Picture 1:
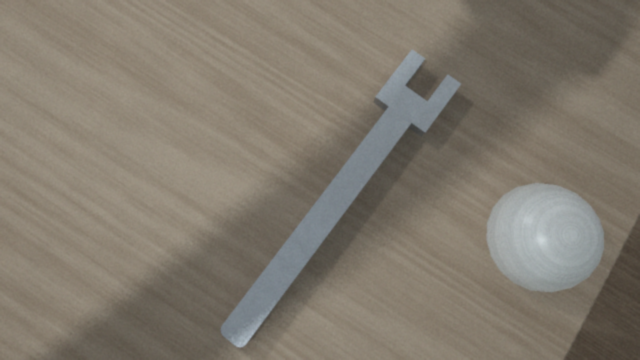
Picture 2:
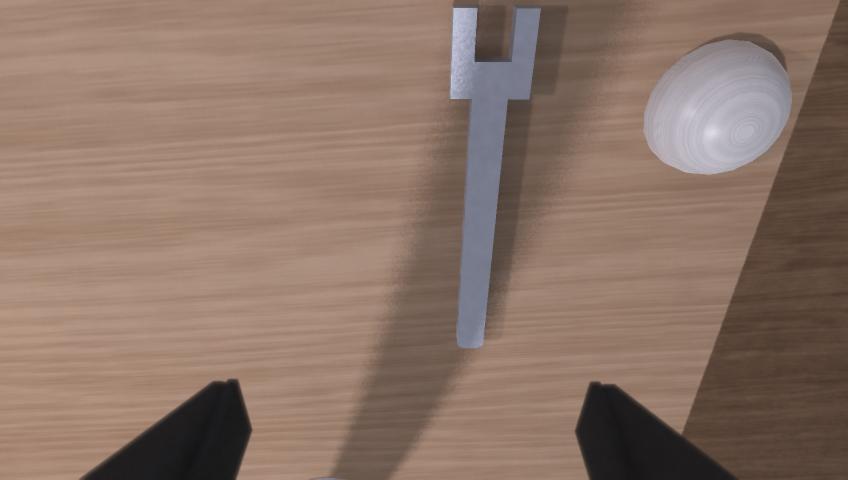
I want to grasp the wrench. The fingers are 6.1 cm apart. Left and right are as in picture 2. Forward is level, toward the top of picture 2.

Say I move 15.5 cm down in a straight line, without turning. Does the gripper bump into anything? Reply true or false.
false
